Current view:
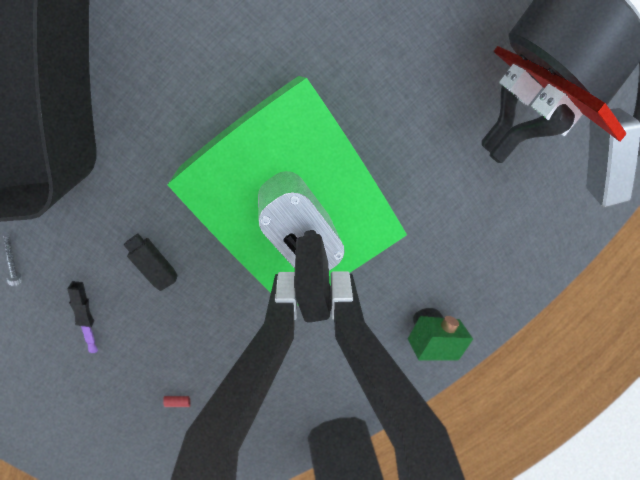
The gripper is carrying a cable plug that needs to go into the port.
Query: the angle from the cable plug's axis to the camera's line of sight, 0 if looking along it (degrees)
35
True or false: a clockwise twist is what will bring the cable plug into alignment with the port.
False
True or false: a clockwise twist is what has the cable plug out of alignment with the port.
True
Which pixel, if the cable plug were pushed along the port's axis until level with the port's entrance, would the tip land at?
(311,239)
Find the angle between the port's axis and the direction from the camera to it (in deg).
30
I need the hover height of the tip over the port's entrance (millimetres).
3.0
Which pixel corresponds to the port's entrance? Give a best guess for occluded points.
(295,245)
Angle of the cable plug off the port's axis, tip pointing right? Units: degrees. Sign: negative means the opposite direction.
+10
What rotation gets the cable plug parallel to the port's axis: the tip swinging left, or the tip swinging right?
Left
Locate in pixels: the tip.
(312,242)
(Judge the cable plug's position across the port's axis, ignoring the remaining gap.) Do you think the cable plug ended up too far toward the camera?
Yes
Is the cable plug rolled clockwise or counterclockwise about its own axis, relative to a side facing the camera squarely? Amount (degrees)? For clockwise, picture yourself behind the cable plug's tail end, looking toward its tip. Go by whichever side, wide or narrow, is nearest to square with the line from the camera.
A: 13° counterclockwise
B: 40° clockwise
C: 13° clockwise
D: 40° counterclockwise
A
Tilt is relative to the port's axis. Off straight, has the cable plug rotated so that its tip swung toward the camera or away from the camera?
Toward the camera
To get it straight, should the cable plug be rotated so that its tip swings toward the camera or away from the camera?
Away from the camera
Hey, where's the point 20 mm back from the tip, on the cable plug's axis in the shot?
(312,267)
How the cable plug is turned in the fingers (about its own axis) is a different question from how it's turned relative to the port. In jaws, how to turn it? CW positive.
+13°
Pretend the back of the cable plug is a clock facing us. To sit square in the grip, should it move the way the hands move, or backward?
It should move the way the hands move, 13°.
